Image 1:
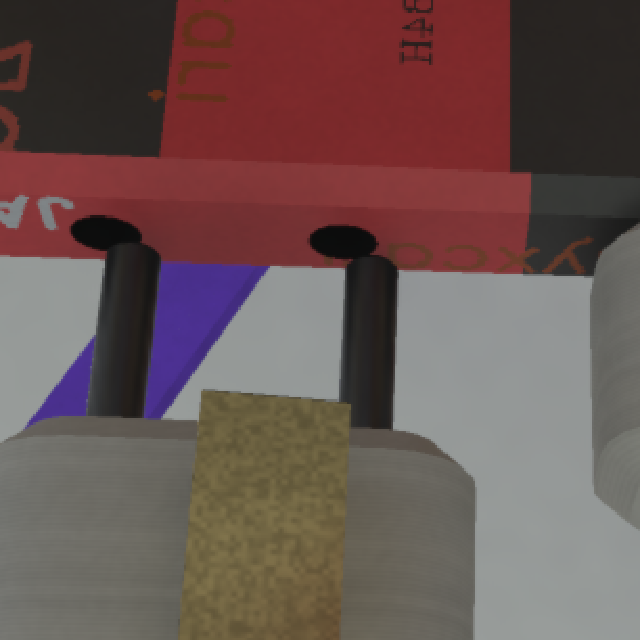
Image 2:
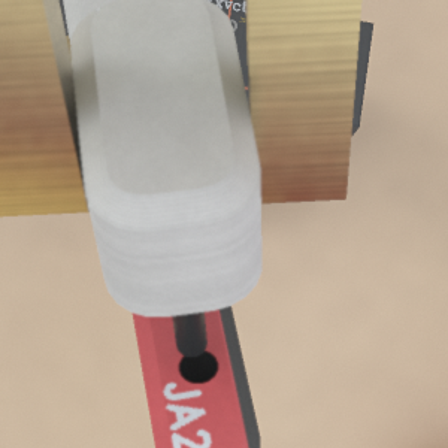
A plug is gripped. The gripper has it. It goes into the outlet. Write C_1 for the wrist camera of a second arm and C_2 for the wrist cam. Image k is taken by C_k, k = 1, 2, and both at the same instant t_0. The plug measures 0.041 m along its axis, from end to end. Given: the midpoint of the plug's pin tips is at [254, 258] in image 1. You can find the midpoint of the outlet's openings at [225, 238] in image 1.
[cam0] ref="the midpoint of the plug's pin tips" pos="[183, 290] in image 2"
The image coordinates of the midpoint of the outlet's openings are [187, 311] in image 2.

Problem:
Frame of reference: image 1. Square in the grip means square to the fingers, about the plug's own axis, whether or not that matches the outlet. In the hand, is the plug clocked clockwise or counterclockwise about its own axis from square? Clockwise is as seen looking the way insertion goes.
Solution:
counterclockwise

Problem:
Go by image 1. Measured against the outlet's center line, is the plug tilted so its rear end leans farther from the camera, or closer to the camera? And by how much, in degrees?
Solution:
0.0 deg

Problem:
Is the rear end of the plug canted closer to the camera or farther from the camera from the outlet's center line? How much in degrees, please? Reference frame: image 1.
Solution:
0.0 deg

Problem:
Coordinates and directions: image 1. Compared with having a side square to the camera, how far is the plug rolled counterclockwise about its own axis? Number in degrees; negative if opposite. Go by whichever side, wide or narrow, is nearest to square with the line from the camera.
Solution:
+4.1

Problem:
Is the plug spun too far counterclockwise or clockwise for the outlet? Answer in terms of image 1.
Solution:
Clockwise
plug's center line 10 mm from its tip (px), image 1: [245, 368]
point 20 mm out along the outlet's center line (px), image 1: [205, 462]
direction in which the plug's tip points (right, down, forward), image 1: [-0.03, -0.89, 0.45]
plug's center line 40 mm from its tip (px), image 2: [160, 92]
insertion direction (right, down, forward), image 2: [0.03, 0.49, 0.87]
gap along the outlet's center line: 1.8 mm
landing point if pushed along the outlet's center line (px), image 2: [184, 297]
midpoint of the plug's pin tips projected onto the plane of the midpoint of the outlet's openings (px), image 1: [256, 239]

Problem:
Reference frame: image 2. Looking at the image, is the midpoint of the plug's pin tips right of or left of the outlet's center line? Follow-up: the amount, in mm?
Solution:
left, 0.2 mm
